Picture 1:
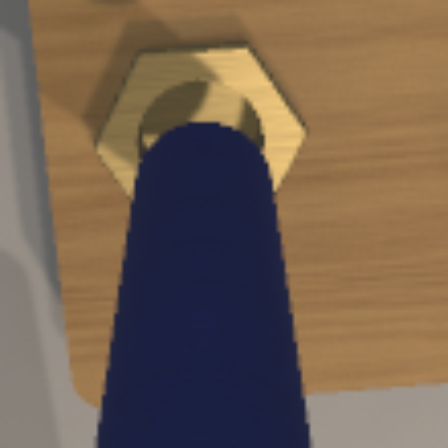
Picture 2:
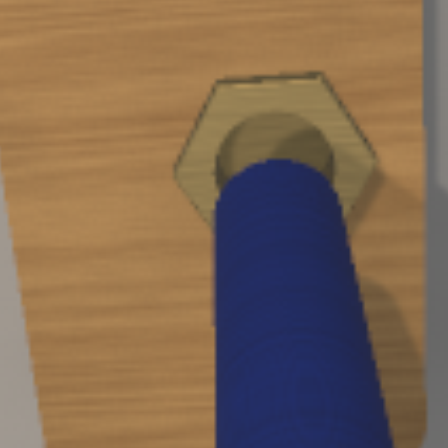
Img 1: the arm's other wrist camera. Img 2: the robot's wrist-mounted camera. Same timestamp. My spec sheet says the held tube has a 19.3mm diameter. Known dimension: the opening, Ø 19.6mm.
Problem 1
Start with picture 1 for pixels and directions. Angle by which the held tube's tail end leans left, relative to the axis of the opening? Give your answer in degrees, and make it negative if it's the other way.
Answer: +1
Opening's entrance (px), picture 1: [200, 142]
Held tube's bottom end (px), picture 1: [203, 188]
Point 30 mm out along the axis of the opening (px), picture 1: [205, 204]
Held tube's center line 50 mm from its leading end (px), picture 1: [203, 335]
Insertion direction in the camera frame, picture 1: [-0.02, -0.29, 0.96]
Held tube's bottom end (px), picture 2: [277, 220]
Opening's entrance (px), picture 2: [274, 170]
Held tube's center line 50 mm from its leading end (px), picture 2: [295, 372]
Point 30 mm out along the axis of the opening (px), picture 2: [278, 240]
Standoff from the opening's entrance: 22 mm
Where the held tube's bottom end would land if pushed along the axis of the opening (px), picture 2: [275, 169]
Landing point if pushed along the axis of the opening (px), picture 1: [200, 142]
